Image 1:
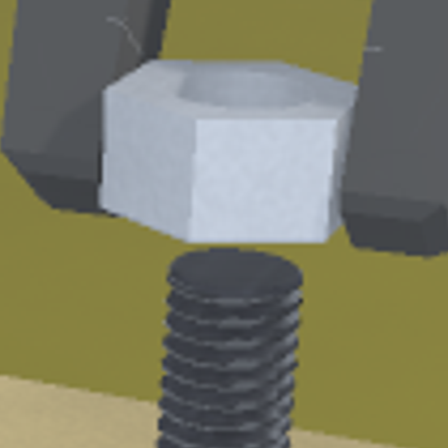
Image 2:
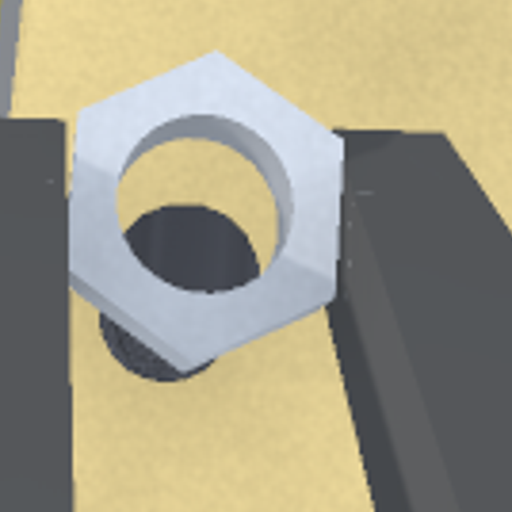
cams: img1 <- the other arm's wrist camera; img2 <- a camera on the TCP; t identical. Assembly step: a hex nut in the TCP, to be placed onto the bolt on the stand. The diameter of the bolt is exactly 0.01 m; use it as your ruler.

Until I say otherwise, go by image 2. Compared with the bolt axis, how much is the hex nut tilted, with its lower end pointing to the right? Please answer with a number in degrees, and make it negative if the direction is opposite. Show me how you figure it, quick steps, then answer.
Lower end at (194, 222)
10 mm back along its center line: (206, 199)
If it were straight, that would be at (206, 199)
The difference has a component of 0.0 px to the left
At about 16.97 px/mm, that's 0.0 / 16.97 = 0.0 mm
Its back end leans asin(0.0 / 10) = 0° that way
Answer: 0

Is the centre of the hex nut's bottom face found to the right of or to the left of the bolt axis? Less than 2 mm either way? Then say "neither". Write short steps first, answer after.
Lower end at (194, 222), bolt at (187, 277)
Gap along the axis ≈ 5.2 mm
Pushed straight on, it lands at (188, 232)
Its miss has a component of 2.8 px to the right
Scale that way ≈ 15.39 px/mm
Offset = 2.8 / 15.39 = 0.2 mm
Answer: neither

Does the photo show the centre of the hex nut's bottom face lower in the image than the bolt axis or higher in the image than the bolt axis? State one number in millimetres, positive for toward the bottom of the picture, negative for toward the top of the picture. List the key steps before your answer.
Lower end at (194, 222), bolt at (187, 277)
Gap along the axis ≈ 5.2 mm
Pushed straight on, it lands at (188, 232)
Its miss has a component of 44.8 px toward the top of the picture
Scale that way ≈ 15.7 px/mm
Offset = 44.8 / 15.7 = 2.9 mm
Answer: -2.9
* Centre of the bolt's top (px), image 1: (236, 267)
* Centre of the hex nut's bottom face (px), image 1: (231, 208)
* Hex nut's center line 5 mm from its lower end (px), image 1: (236, 139)
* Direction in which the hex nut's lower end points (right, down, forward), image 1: [-0.04, 0.93, 0.36]
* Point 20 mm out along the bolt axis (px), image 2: (212, 237)
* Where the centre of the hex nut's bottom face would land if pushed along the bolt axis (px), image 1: (226, 279)
